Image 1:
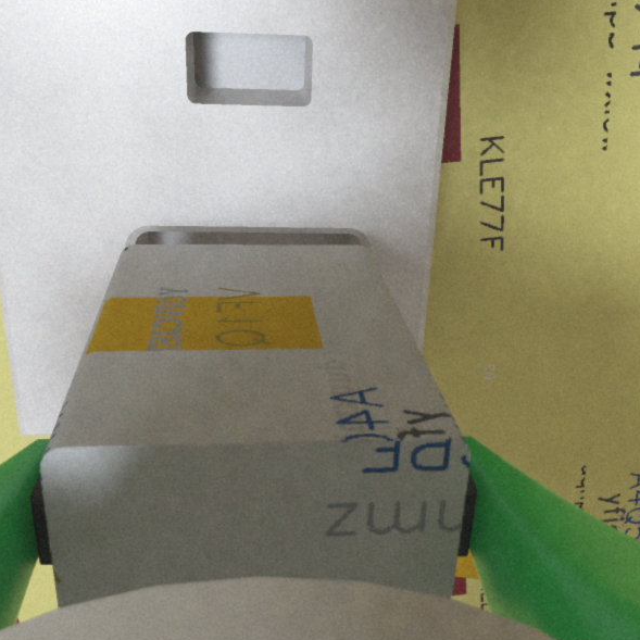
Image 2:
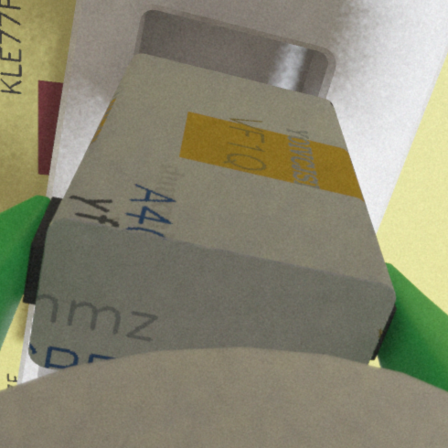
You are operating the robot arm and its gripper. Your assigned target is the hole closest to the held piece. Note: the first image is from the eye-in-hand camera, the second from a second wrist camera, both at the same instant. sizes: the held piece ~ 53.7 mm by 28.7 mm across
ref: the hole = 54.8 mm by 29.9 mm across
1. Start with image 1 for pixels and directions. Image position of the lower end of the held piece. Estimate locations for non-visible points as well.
[248, 307]
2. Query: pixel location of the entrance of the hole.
[250, 293]
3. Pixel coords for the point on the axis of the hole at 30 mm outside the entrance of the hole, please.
[250, 345]
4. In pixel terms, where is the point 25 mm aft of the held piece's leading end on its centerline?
[251, 356]
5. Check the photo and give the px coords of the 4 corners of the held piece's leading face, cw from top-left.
[118, 244], [372, 244], [365, 364], [128, 367]
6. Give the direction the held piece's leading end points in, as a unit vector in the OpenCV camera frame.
[-0.11, -0.42, 0.90]
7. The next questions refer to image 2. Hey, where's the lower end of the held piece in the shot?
[223, 126]
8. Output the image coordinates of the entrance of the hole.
[226, 82]
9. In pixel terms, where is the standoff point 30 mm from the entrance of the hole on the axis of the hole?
[227, 122]
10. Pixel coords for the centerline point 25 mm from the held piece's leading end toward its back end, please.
[221, 169]
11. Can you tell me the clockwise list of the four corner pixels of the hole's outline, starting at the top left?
[141, 8], [332, 56], [302, 148], [122, 107]
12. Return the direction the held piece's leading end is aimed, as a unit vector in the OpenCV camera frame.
[-0.04, -0.43, 0.90]
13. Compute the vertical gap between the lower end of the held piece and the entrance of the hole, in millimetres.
21.0
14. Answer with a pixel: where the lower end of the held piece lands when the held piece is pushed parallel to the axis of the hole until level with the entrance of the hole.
[223, 98]
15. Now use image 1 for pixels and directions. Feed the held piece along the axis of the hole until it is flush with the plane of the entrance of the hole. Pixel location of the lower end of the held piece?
[248, 274]
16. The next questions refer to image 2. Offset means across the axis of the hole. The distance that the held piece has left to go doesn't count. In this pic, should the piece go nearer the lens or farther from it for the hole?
Nearer
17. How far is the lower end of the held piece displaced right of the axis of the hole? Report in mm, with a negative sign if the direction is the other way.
-0.9
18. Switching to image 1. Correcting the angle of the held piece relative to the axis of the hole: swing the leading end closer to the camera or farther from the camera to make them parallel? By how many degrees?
0.4° closer
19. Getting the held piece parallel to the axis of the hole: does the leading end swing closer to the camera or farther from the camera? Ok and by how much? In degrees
0.4° closer
